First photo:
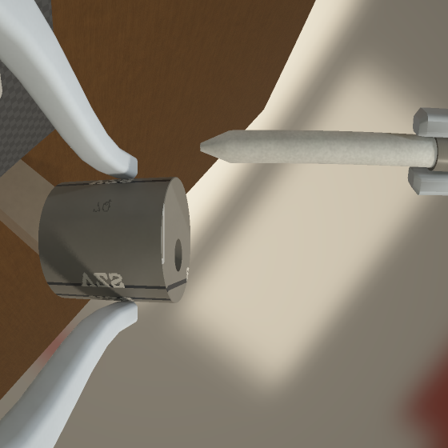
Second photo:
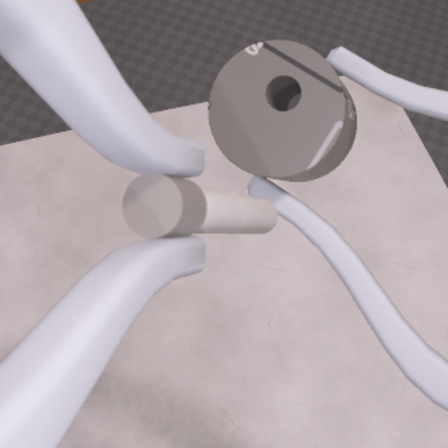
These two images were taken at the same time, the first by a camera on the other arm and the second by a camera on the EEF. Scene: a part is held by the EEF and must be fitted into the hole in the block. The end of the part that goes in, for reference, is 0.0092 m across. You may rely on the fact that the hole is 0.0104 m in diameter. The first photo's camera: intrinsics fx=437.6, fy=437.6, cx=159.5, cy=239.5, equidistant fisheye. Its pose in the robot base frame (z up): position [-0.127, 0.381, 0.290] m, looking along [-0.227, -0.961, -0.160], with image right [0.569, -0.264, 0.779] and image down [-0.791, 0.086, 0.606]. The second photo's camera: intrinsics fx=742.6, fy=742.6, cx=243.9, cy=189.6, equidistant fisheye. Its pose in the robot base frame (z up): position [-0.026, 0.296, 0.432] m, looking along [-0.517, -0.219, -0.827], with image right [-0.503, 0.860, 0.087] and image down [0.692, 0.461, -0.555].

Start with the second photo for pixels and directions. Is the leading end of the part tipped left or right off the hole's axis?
right
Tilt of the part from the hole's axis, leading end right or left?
right
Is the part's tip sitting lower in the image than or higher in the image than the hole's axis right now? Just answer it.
lower
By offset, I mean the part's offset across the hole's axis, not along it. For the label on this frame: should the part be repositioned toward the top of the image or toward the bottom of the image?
Top
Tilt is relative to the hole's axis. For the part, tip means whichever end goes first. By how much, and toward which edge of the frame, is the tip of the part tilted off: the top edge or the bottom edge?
2° toward the bottom edge
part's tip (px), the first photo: (200, 147)
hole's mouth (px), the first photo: (178, 255)
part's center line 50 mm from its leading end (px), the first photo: (377, 148)
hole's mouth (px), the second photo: (283, 93)
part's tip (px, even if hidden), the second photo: (268, 217)
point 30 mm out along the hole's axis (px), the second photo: (260, 75)
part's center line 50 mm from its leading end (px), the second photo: (208, 211)
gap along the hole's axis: 10 mm
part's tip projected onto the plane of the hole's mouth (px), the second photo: (276, 216)
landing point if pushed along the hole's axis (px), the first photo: (164, 148)
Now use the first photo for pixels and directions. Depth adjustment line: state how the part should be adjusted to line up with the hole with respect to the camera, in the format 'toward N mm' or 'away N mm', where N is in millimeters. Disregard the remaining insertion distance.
away 14 mm
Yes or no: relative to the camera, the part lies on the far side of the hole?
No
